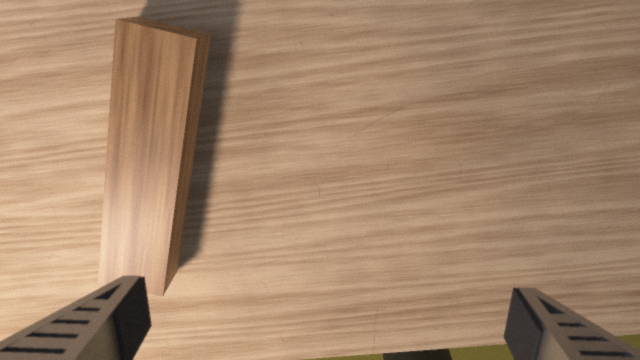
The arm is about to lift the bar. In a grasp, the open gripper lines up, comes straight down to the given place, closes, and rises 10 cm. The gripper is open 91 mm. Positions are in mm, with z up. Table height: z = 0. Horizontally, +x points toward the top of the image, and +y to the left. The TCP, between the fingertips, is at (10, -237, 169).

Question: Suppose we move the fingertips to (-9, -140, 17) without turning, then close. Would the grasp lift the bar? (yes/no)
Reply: yes

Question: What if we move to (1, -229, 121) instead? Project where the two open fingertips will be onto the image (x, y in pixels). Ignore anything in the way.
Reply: (179, 242) and (434, 249)

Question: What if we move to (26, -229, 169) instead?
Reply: (106, 245) and (482, 256)
